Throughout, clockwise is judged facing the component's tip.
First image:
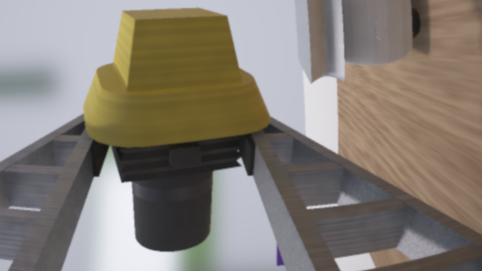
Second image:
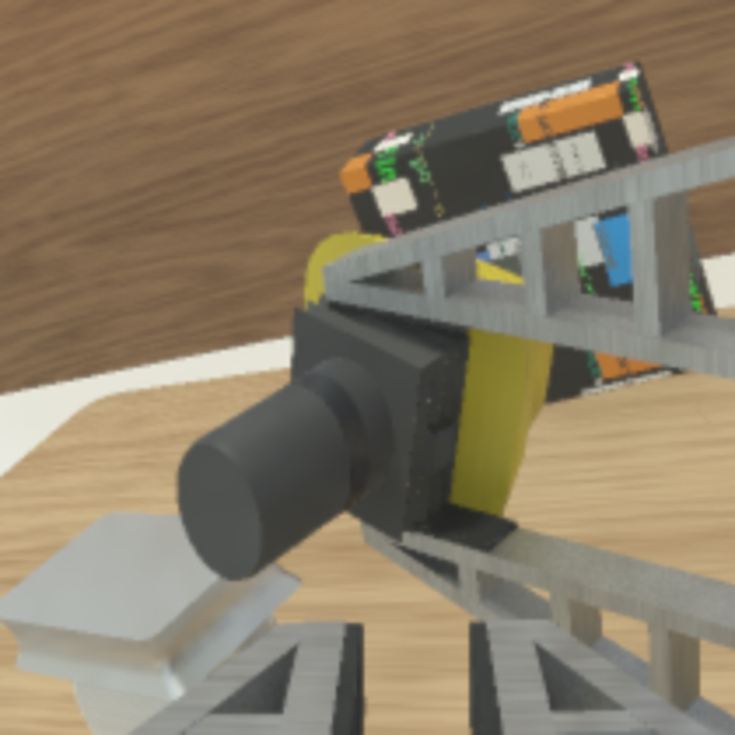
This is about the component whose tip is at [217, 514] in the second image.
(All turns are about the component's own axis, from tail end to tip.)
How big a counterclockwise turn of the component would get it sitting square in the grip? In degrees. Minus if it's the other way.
14.5
